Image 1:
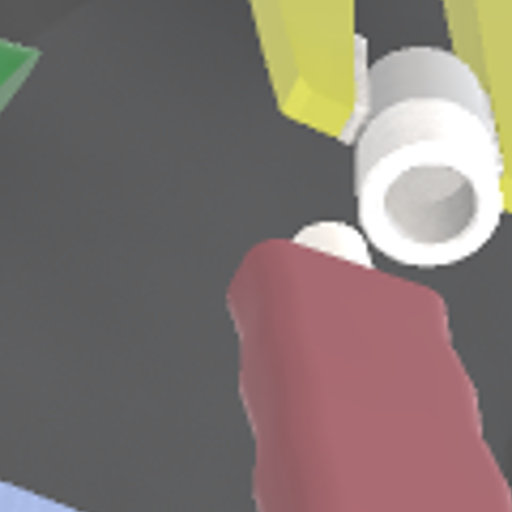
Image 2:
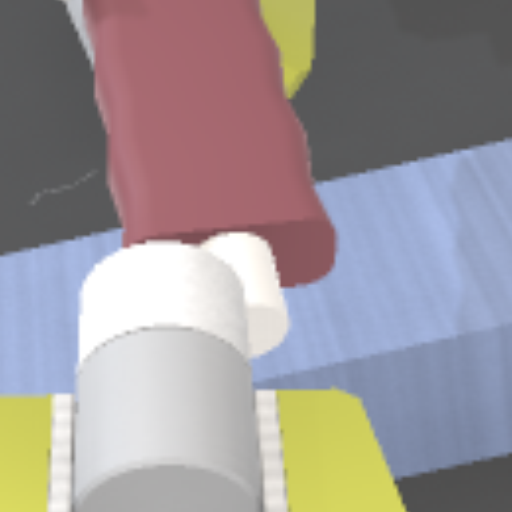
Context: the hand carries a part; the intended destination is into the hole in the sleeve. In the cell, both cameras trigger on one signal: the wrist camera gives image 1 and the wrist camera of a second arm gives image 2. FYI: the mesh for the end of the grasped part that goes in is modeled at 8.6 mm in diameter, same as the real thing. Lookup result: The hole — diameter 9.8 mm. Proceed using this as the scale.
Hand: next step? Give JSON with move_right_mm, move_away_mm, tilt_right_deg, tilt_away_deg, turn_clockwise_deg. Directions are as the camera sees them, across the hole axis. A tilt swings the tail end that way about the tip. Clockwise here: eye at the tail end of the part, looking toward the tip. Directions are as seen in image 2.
{"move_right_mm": -7.8, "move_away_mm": -8.6, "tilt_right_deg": 7, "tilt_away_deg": 4, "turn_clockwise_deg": 0}
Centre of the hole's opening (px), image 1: x=429, y=207
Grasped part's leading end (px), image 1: x=325, y=255
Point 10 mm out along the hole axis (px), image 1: x=435, y=259
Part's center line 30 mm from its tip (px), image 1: x=370, y=436
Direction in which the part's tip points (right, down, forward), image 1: [-0.16, -0.52, 0.84]
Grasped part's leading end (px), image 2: x=246, y=332
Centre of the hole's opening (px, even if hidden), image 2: x=162, y=298
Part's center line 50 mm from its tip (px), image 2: x=173, y=15
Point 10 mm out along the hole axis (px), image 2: x=161, y=222
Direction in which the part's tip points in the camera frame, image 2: [0.13, 0.66, -0.74]
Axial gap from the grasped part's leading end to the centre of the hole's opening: 3.1 mm
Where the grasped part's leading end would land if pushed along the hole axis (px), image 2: x=248, y=356
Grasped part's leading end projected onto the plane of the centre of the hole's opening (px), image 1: x=325, y=239
